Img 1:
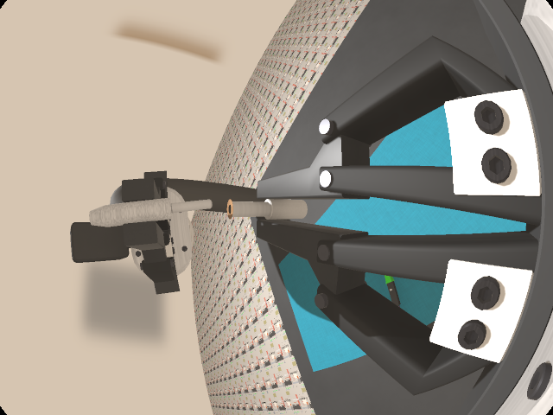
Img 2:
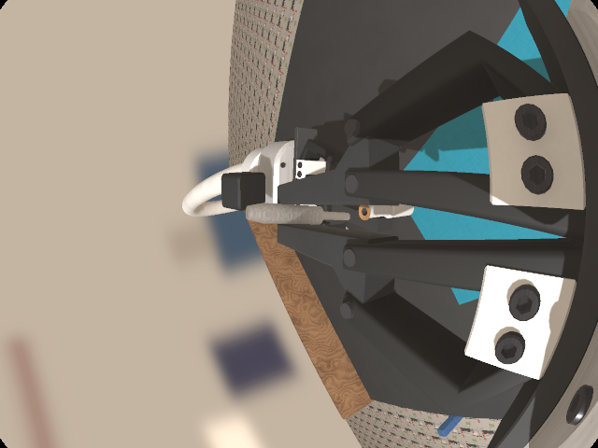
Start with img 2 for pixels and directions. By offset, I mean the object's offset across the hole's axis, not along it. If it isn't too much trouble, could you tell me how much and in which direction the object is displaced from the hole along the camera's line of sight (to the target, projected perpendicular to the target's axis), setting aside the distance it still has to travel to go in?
3 mm away from the camera
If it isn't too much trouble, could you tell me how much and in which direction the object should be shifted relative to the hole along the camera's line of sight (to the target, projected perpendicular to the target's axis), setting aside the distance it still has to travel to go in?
3 mm toward the camera
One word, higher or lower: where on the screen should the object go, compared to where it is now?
higher
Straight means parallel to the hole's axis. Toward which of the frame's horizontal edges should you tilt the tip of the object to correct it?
Toward the top edge
